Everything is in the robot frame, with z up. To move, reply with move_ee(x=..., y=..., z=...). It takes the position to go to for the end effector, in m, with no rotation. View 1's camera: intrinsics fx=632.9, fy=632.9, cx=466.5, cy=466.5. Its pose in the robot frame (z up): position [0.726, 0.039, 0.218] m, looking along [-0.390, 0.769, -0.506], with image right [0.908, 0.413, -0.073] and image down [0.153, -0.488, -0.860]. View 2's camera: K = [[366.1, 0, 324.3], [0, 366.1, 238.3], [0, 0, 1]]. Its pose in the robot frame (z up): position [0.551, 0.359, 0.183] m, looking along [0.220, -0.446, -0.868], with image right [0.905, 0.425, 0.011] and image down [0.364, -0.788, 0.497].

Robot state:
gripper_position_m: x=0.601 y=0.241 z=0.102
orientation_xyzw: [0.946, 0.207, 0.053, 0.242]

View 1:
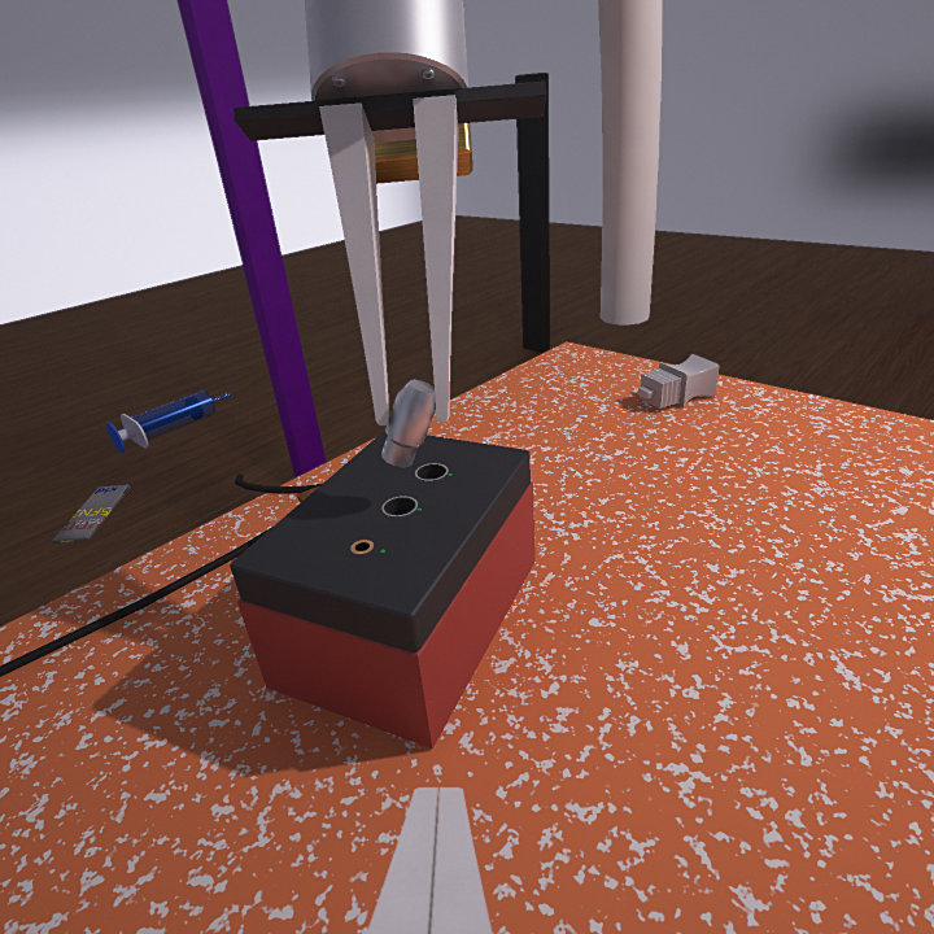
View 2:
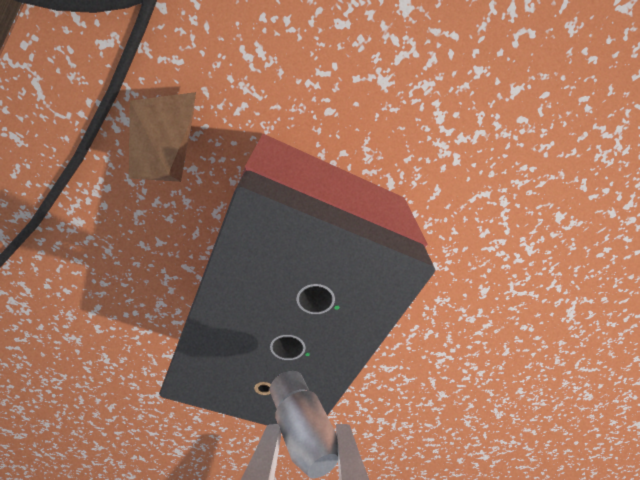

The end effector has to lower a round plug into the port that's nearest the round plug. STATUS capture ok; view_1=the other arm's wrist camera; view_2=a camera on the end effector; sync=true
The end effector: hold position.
move_ee(x=0.601, y=0.241, z=0.102)
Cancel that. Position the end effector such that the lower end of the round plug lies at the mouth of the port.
move_ee(x=0.602, y=0.238, z=0.081)
